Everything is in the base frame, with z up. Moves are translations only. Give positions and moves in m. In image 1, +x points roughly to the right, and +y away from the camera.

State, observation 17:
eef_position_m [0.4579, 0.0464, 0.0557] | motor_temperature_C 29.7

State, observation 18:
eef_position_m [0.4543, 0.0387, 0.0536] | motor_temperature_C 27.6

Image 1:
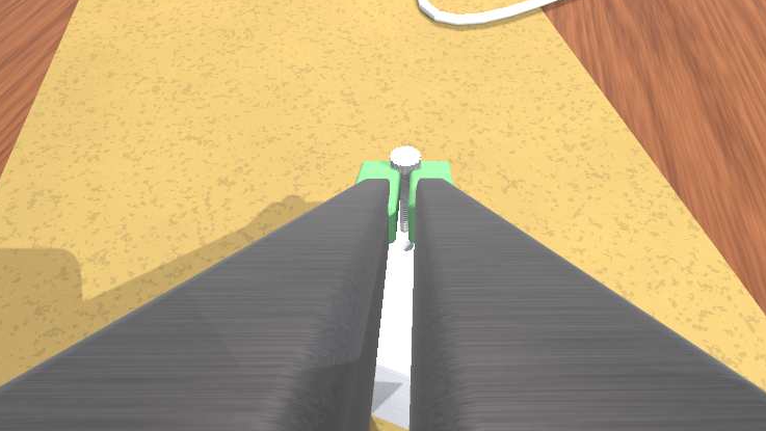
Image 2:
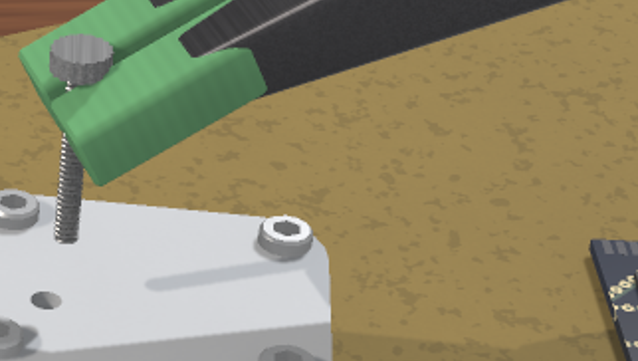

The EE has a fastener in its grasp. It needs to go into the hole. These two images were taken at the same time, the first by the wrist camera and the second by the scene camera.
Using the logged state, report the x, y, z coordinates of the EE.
[0.4543, 0.0387, 0.0536]
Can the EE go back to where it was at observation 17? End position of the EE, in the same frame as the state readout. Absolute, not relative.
[0.4579, 0.0464, 0.0557]
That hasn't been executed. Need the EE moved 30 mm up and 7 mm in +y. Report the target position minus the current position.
[0.0000, 0.0070, 0.0300]
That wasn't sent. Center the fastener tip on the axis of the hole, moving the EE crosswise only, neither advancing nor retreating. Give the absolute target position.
[0.4543, 0.0404, 0.0536]
